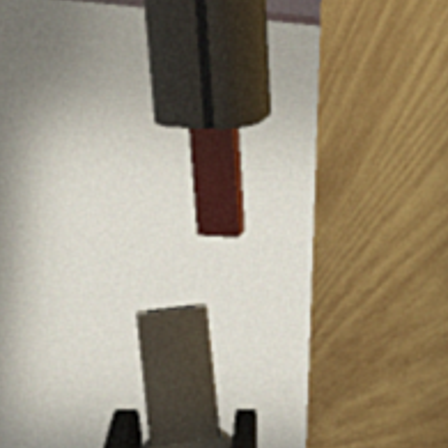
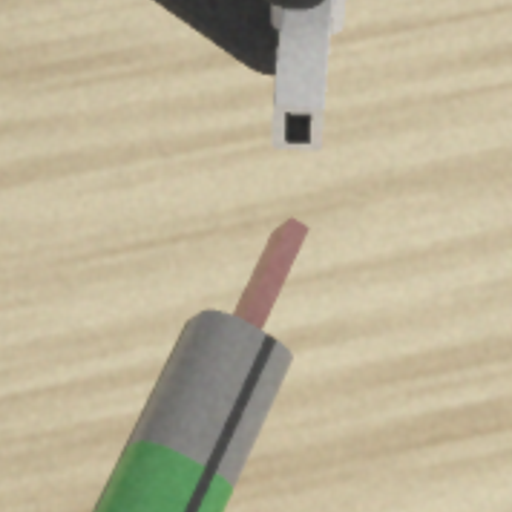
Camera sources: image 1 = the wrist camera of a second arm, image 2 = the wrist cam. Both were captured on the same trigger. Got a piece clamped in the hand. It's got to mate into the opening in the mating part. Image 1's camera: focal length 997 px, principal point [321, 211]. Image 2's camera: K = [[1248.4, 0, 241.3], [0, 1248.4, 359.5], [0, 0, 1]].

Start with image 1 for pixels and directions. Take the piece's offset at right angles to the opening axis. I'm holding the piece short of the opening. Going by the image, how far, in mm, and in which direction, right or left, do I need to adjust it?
7 mm, left
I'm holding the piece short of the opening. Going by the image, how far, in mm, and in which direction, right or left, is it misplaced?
7 mm, right
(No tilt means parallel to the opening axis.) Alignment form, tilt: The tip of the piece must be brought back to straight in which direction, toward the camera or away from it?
The tip must be brought back 18° toward the camera.
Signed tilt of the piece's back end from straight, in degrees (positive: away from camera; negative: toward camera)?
-18°
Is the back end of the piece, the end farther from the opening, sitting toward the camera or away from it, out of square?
Toward the camera
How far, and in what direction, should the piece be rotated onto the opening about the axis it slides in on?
24 degrees counterclockwise
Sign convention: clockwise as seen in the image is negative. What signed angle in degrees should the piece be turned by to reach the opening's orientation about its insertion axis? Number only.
24
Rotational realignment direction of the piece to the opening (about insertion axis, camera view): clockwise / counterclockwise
counterclockwise
